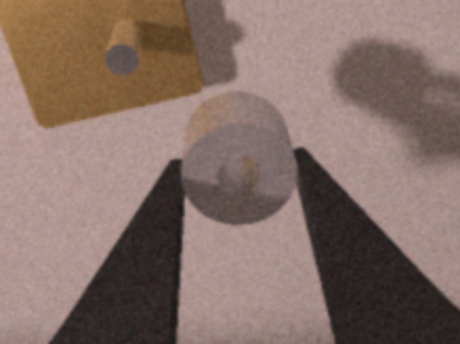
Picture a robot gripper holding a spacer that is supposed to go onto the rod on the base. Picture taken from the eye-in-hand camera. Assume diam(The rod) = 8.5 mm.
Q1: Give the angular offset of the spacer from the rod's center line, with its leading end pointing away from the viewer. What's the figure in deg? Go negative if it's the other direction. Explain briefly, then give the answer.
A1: If it were straight, the spacer would be seen about 23° from end-on
It's seen about 26° from end-on
Its tail end leans 26 - 23 = 3° away from the viewer, so its leading end points toward the viewer
=> -3

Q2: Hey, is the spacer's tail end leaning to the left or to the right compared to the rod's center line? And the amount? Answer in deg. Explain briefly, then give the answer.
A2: Leading end at (236, 139)
10 mm back along its center line: (238, 159)
If it were straight, that would be at (241, 156)
The difference has a component of 3.0 px to the left
At about 4.62 px/mm, that's 3.0 / 4.62 = 0.6 mm
Its tail end leans asin(0.6 / 10) = 3° that way, so its leading end points to the right
=> Left, 3°

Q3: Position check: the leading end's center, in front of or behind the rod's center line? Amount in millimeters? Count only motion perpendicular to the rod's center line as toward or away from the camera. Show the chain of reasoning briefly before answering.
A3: Leading end at (236, 139), rod at (121, 59)
Gap along the axis ≈ 30.0 mm
Pushed straight on, it lands at (225, 98)
Its miss has a component of 42.3 px away from the viewer
Scale that way ≈ 3.63 px/mm
Offset = 42.3 / 3.63 = 11.7 mm
=> Behind, 11.7 mm
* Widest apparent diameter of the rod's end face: 34 px
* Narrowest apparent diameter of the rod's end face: 31 px
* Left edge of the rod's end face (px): (105, 60)
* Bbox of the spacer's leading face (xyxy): [184, 91, 288, 184]
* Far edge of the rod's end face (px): (123, 75)
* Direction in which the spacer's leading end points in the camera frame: [-0.10, -0.45, 0.89]
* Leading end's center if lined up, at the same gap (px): (113, 96)
